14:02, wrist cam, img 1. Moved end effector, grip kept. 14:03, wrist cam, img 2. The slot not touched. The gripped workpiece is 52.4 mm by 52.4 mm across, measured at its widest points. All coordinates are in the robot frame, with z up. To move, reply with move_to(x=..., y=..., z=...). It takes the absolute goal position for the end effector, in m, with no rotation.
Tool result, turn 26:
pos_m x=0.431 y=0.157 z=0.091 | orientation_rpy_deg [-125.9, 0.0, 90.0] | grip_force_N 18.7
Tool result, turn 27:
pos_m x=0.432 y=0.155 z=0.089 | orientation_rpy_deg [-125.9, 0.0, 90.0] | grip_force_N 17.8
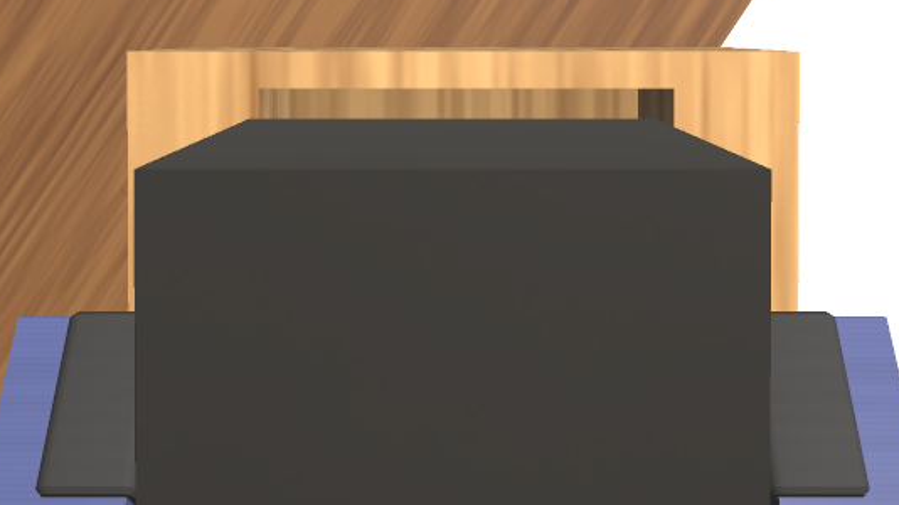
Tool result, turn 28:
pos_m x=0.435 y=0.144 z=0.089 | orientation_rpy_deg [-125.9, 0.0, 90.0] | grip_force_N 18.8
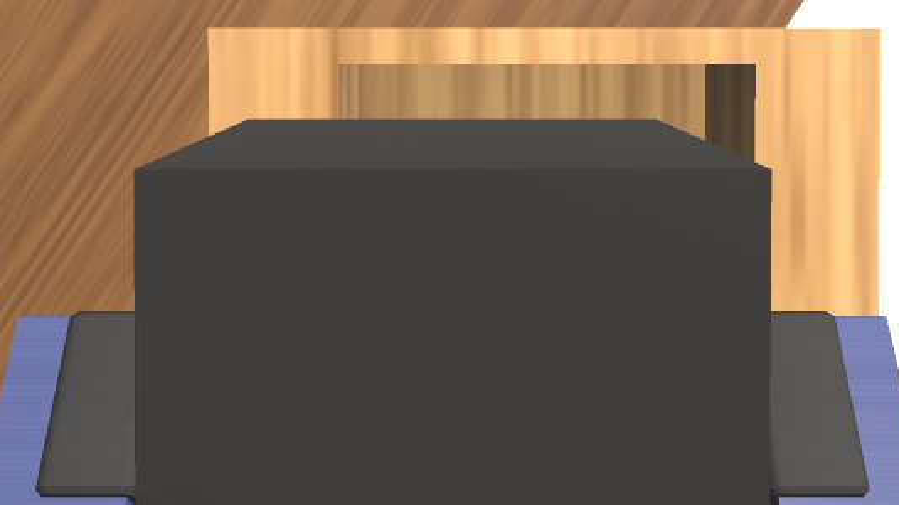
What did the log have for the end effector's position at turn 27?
x=0.432 y=0.155 z=0.089

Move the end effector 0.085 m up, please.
move_to(x=0.435, y=0.144, z=0.174)
